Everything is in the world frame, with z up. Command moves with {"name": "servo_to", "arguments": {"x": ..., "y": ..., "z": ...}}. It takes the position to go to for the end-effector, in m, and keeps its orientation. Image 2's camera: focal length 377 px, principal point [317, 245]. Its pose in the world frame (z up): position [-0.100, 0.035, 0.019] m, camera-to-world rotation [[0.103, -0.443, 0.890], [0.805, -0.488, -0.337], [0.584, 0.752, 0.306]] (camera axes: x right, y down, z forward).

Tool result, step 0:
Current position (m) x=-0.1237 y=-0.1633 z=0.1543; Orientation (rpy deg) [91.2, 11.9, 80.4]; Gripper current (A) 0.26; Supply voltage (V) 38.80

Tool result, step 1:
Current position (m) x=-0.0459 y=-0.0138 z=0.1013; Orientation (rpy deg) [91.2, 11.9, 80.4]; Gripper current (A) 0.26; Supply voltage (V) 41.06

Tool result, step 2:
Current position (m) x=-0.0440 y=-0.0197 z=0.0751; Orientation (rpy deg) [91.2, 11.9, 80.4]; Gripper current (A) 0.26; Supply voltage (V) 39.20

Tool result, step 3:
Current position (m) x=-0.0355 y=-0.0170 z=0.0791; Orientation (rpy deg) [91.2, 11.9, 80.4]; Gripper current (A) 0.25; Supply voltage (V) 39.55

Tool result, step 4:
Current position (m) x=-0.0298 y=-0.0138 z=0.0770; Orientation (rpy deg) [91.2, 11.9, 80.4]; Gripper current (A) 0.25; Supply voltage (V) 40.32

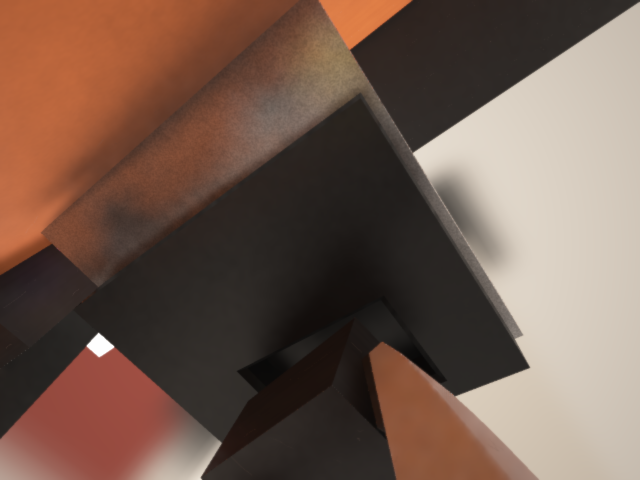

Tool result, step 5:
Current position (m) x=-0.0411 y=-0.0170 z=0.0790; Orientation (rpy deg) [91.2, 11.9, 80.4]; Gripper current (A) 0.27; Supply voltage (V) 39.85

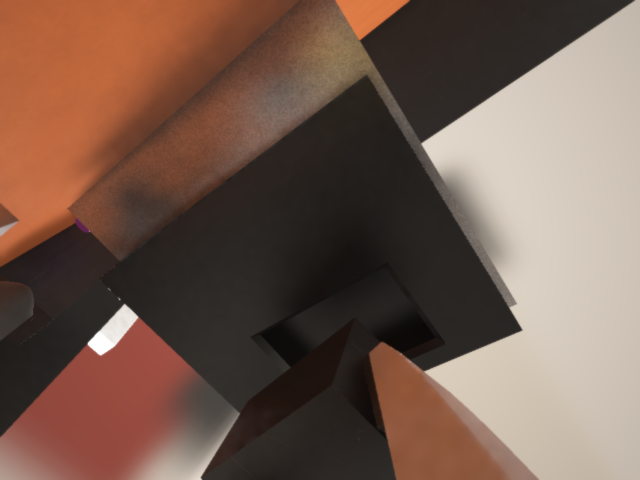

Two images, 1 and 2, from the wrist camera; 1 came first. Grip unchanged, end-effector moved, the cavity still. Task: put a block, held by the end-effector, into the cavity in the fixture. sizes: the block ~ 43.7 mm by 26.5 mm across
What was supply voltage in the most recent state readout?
39.85 V

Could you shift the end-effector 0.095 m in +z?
{"name": "servo_to", "arguments": {"x": -0.0411, "y": -0.0170, "z": 0.1740}}
